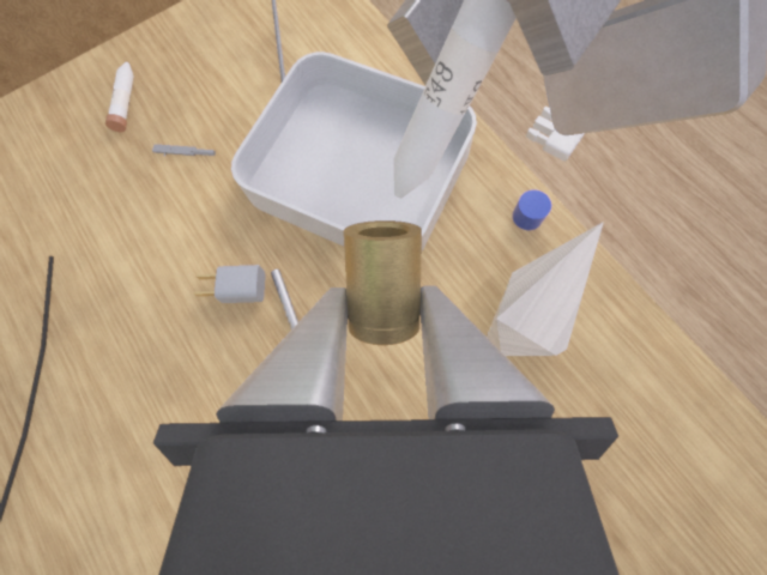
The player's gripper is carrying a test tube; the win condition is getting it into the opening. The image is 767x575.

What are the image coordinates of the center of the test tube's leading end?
[398, 195]

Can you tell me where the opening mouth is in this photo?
[382, 229]

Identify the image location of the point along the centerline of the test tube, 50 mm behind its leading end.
[480, 28]

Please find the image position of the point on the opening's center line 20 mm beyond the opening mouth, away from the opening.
[381, 166]

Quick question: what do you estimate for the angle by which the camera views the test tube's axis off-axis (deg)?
58°

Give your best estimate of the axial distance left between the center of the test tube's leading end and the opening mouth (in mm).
11.3 mm

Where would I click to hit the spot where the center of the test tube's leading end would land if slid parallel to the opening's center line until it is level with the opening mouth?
[398, 230]

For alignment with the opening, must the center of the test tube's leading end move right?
No

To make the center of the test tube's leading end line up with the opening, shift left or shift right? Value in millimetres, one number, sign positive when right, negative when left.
-5.2

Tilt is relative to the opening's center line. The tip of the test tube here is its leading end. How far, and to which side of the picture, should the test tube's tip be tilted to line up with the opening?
22° to the right

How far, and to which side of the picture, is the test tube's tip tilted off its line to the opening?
22° to the left

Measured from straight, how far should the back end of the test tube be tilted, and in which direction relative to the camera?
26°, away from the camera

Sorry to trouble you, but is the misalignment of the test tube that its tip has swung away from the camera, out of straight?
Yes

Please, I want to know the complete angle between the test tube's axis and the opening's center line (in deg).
33°
